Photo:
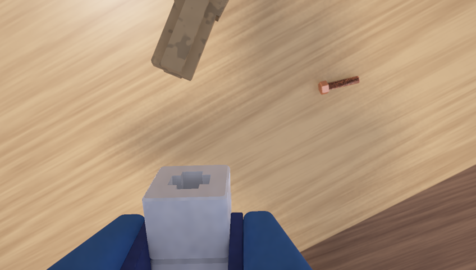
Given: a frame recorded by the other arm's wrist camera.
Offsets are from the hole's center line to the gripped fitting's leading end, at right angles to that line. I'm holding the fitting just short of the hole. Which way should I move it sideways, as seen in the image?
Right.
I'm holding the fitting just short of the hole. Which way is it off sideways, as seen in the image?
Left.
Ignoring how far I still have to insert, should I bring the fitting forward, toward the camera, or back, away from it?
I should bring it back.
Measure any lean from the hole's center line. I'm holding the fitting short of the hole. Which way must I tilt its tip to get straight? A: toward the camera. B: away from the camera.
B
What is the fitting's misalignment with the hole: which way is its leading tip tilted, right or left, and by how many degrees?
Left, 26 degrees
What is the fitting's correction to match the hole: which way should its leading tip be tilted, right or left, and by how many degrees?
Right, 26 degrees
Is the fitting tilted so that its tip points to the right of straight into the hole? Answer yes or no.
no
